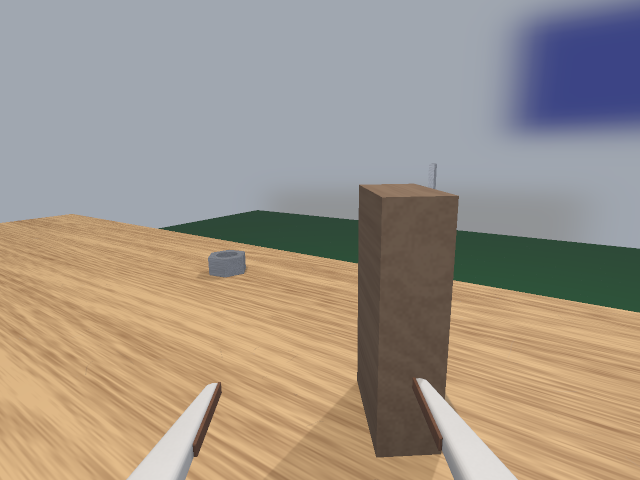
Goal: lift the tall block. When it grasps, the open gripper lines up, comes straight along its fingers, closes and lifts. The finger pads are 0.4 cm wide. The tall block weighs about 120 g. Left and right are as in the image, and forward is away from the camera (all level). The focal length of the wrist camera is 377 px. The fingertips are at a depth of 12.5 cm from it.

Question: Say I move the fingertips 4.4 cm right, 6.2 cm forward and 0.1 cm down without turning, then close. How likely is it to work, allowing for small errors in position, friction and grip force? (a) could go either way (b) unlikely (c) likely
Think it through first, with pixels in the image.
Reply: Open fingertips: (344, 311) and (472, 308)
Their height above the table: 5.7 cm
Way in: clear.
The fingers overlap it by 3.0 cm from their tips.
Width at the pads: 2.9 cm
Once gripped, the pads press on it head-on.
Weight: about 120 g
Center of mass: (396, 309)
The pads can hold that.
Answer: c
